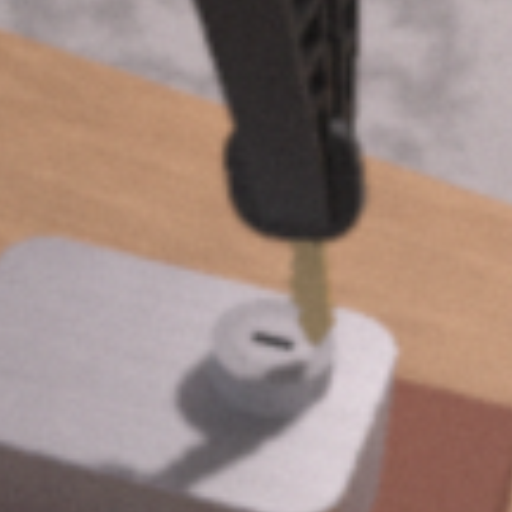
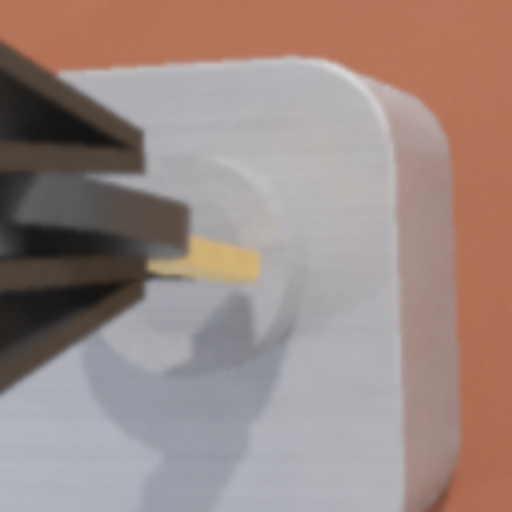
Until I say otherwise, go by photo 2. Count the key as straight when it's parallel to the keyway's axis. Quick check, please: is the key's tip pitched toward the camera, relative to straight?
Yes
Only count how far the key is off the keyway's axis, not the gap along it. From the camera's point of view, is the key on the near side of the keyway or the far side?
The near side.
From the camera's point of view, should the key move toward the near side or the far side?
Toward the far side.
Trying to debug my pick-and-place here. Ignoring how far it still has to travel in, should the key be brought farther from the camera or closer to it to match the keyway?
Farther
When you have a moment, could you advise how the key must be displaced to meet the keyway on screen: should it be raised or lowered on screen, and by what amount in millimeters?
Raised, 1 mm
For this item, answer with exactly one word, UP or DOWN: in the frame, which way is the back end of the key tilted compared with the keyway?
UP
